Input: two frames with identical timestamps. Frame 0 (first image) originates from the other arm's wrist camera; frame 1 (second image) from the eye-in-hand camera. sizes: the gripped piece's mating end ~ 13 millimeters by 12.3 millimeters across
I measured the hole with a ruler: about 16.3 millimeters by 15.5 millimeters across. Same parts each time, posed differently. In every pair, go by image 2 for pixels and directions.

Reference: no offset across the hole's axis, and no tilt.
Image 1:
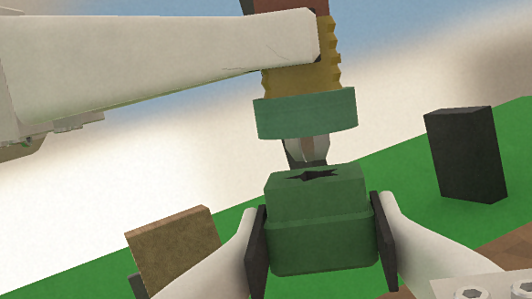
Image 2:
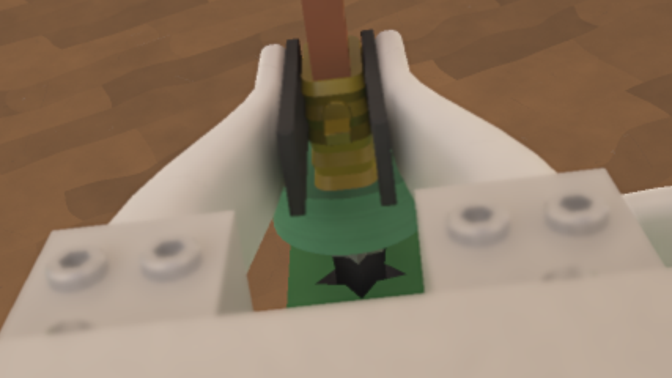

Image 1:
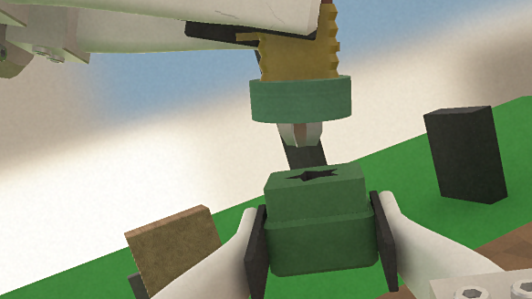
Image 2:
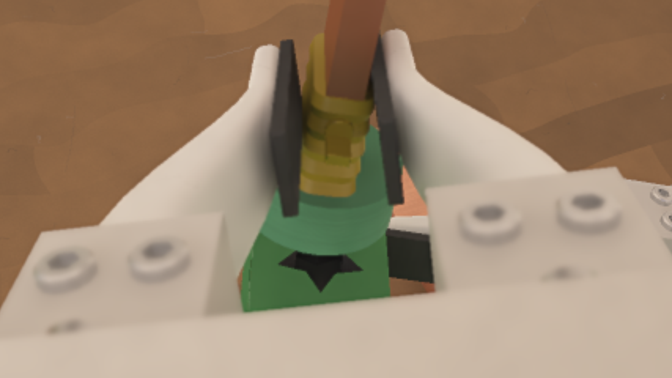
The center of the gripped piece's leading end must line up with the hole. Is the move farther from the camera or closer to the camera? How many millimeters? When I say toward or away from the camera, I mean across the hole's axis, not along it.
2.3 mm farther
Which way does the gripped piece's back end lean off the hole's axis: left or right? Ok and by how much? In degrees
2 degrees right
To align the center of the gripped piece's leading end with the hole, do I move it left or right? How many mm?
2.8 mm right
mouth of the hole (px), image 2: (320, 256)
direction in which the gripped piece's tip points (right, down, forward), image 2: [-0.15, 0.82, 0.54]

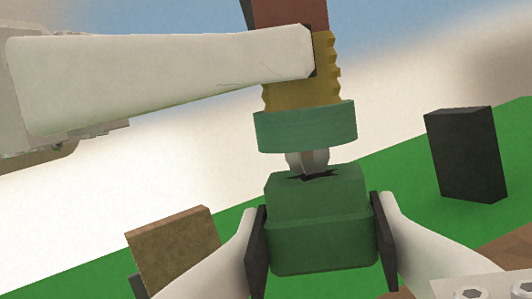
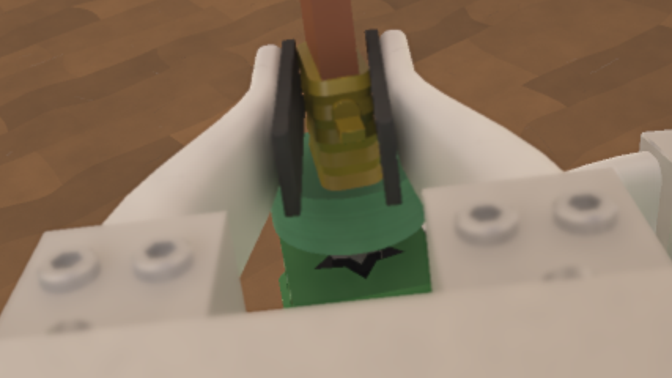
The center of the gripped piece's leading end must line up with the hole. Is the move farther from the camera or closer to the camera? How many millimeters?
0.5 mm farther
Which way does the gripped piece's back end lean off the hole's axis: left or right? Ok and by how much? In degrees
0 degrees
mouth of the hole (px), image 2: (357, 252)
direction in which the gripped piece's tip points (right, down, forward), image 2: [0.13, 0.92, 0.38]
